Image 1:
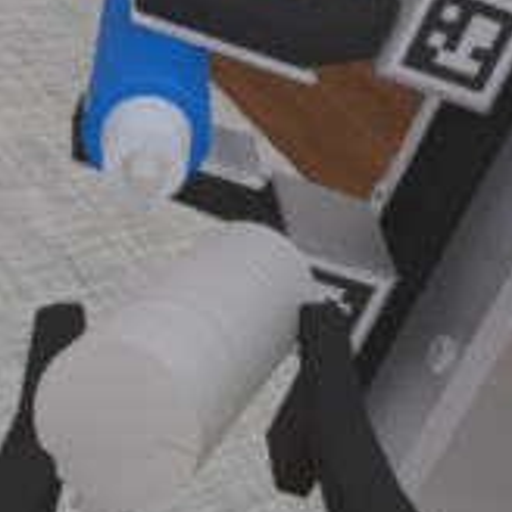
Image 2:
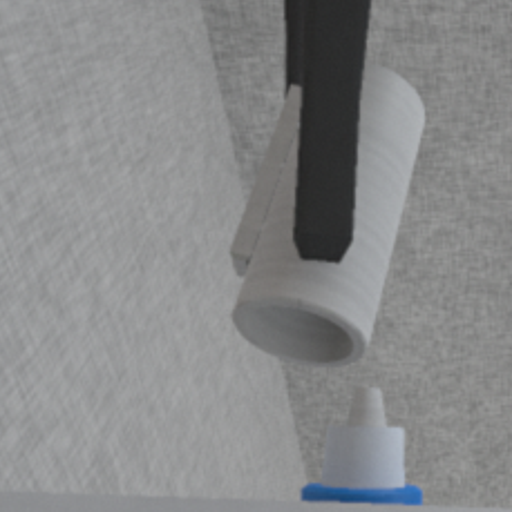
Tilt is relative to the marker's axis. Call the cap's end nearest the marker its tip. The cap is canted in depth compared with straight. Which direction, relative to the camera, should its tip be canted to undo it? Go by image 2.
Away from the camera
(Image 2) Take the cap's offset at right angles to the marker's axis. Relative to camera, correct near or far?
Far
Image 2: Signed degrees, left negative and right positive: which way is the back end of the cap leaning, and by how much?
+10°
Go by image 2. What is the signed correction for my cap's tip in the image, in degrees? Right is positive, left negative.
10°
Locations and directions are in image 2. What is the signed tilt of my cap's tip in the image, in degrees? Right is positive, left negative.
-10°
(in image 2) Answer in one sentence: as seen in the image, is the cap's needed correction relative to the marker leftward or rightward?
Its needed correction is rightward.
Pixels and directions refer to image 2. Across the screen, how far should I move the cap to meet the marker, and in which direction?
8.5 mm to the right
